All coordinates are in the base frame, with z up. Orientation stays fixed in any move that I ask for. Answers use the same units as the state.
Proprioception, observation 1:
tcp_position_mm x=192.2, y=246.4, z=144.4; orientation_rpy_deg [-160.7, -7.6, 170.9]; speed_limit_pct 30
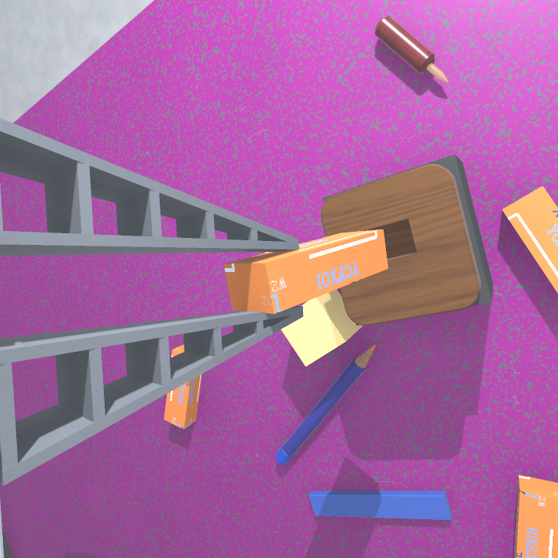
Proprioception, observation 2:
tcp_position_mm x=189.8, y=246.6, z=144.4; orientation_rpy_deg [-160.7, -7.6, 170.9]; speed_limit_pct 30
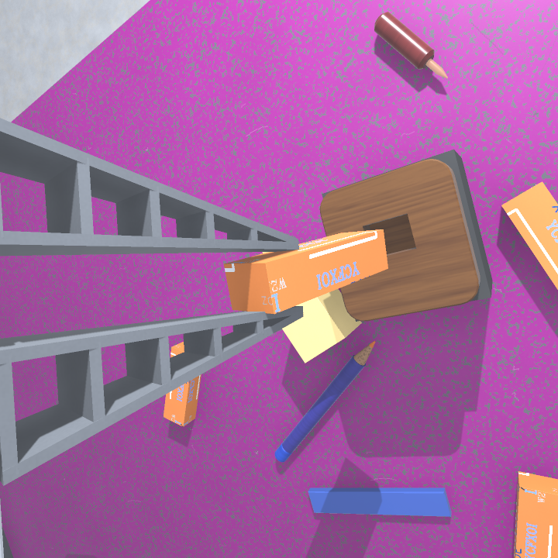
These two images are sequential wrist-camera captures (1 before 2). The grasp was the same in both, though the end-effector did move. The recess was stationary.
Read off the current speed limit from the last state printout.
30%
